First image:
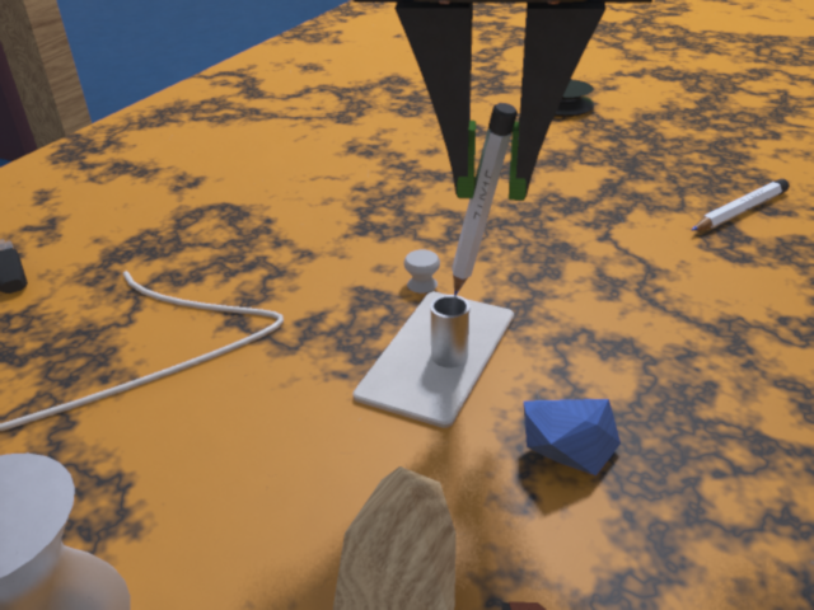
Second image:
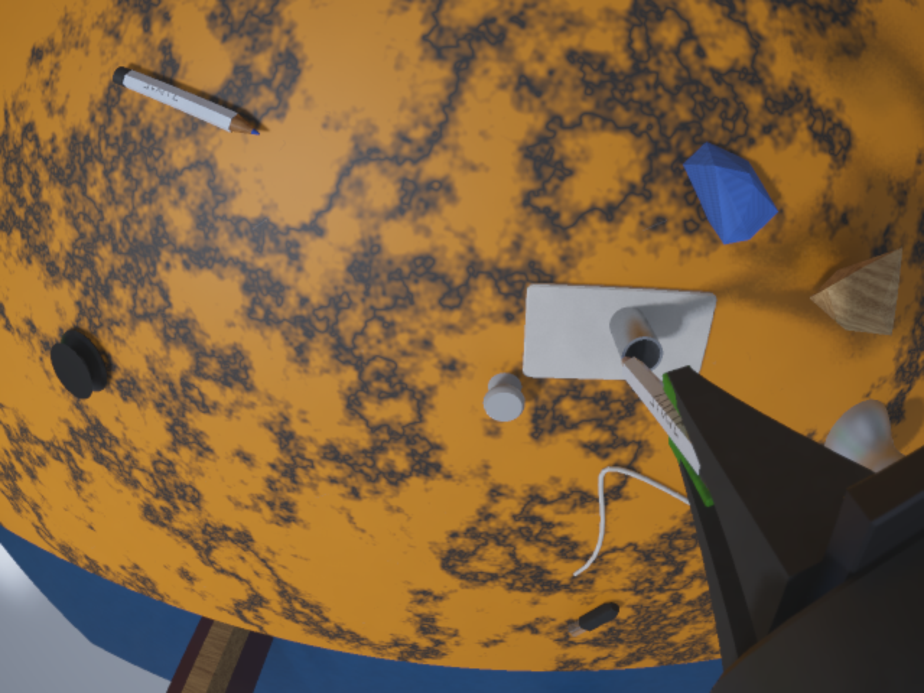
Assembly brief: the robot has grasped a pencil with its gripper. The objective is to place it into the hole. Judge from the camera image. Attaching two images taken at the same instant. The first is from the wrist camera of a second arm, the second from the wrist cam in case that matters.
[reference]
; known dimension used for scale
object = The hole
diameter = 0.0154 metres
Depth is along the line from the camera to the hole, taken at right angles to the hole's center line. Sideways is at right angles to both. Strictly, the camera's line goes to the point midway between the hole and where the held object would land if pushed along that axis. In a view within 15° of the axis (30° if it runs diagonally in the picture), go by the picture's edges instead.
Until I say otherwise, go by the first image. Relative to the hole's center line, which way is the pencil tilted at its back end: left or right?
right
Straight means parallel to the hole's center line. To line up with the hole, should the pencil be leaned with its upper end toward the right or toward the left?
Its upper end should be leaned toward the left.
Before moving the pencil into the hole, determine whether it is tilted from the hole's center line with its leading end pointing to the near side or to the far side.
far side
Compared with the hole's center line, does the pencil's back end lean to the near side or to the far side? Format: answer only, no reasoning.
near side
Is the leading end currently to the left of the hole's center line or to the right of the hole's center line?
right
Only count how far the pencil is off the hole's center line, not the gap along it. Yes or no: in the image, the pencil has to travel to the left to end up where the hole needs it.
Yes
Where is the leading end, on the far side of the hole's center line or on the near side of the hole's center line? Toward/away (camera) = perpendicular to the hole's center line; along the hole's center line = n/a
far side
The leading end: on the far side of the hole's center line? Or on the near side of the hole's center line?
far side
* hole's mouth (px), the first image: [450, 305]
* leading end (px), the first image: [455, 295]
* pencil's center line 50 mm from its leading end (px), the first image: [478, 209]
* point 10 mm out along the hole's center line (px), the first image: [450, 287]
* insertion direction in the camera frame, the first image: [0.03, 0.81, 0.58]
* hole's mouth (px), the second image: [642, 355]
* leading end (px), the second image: [622, 357]
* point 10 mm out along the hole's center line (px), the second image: [648, 368]
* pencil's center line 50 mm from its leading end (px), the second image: [664, 405]
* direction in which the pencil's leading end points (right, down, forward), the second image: [0.05, -0.28, 0.96]
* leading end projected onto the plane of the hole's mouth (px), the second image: [622, 357]
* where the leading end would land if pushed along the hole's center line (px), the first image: [455, 295]
